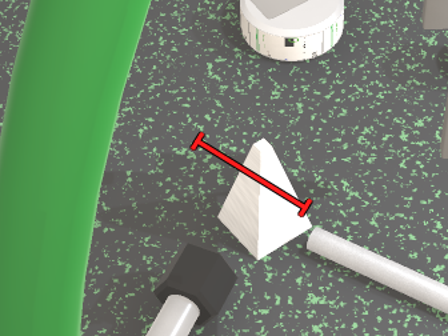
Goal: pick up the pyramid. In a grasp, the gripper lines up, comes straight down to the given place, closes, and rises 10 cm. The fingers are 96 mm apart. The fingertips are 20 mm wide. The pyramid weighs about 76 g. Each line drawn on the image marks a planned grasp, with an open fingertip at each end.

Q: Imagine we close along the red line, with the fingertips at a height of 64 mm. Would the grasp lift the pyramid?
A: Yes.
